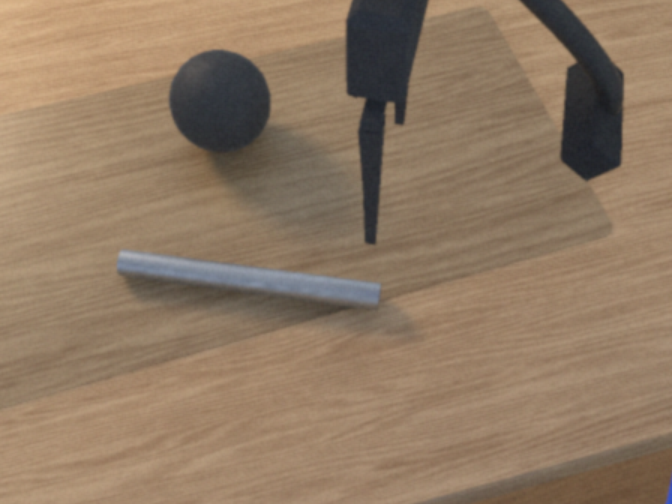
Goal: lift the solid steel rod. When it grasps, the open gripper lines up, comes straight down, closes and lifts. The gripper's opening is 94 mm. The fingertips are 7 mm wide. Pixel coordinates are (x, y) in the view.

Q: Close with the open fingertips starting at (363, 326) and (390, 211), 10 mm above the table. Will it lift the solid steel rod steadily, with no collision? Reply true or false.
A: false
